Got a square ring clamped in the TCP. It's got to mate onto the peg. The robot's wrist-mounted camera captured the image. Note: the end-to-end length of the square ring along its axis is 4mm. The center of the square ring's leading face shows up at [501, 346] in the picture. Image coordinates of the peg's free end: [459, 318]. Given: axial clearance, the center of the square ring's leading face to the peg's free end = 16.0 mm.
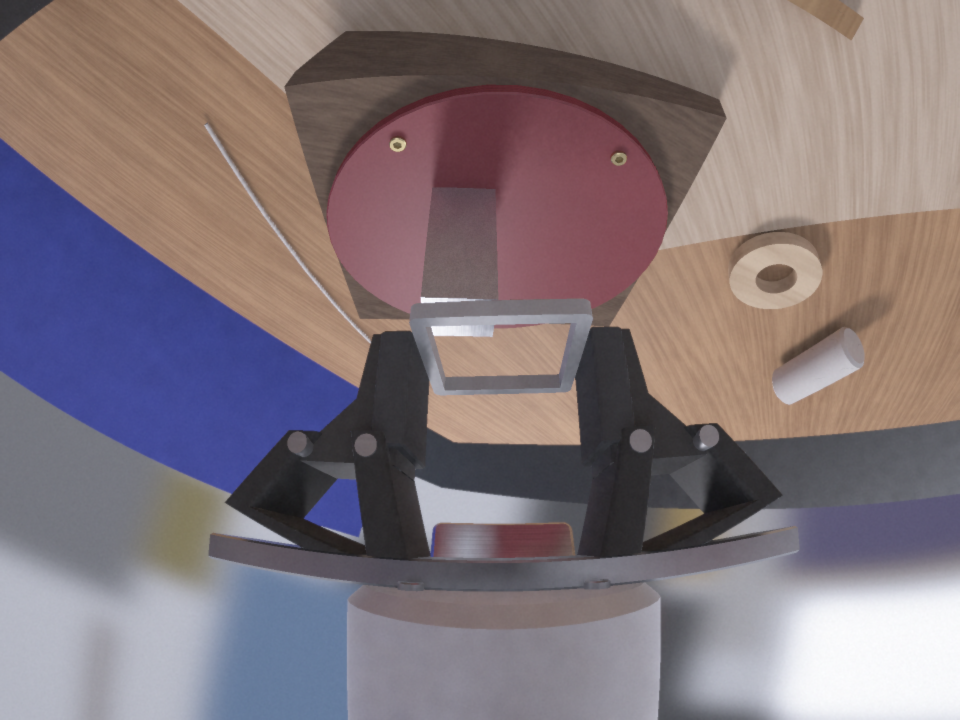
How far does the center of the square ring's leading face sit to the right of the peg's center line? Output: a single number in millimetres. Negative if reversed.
11.3
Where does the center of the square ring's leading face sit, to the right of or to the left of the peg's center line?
Right
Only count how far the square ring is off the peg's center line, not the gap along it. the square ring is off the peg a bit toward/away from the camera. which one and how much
toward, 13.6 mm
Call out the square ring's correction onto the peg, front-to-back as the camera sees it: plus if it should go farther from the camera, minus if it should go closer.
+13.6 mm
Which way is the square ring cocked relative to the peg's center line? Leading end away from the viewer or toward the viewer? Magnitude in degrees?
Away, 3 degrees
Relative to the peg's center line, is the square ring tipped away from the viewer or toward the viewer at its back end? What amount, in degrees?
Toward, 3 degrees
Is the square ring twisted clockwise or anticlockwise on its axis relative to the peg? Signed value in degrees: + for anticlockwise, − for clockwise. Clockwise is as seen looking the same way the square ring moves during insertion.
6
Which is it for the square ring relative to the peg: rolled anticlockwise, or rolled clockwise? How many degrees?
Anticlockwise, 6 degrees
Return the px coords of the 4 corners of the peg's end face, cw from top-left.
[420, 297], [498, 299], [492, 336], [425, 335]
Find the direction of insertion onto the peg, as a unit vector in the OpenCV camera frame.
[0.01, -0.91, 0.42]
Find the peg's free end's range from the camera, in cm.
12.3 cm
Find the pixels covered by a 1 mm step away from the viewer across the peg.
1.8
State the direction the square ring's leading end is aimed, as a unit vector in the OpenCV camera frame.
[0.00, -0.88, 0.48]
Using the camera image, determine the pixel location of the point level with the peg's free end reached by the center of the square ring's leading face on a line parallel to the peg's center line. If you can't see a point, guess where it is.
[500, 292]
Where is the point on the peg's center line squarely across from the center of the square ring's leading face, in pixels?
[457, 368]
